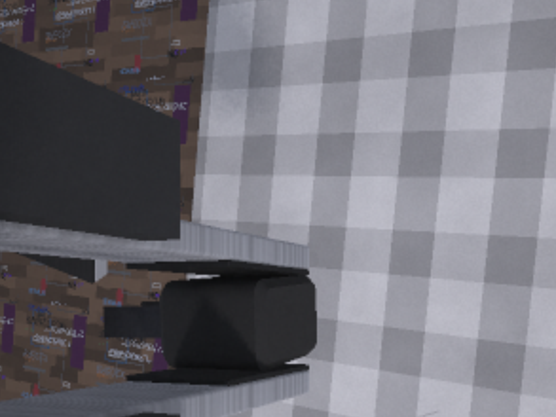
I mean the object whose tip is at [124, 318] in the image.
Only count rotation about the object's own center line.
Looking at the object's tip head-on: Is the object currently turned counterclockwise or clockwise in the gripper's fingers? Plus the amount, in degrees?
4.7 degrees clockwise
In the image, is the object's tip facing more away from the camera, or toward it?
away
